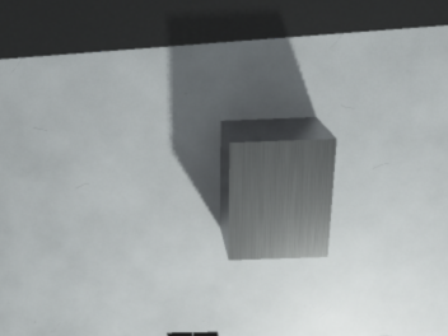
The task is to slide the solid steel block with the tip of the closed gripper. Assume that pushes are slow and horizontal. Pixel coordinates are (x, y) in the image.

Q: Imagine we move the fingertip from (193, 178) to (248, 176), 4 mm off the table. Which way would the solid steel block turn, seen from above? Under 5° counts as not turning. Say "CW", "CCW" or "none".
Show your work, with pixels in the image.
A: In the image, it goes mostly right.
The center of mass is at (273, 187). Projected to the push's height, it's at (267, 177).
The push's line passes through the center of mass.
Pushing right, through the center of mass, slides it with almost no turn.
Answer: none
